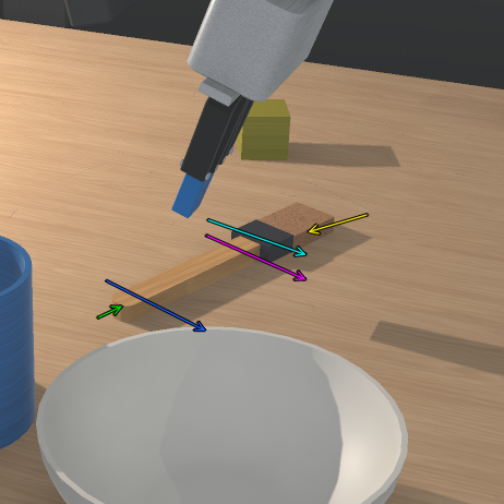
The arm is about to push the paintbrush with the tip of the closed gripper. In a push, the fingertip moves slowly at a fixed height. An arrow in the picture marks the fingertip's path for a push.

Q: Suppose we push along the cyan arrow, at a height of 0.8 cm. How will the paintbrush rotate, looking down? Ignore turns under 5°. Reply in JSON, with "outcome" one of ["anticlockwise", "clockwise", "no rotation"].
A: {"outcome": "clockwise"}
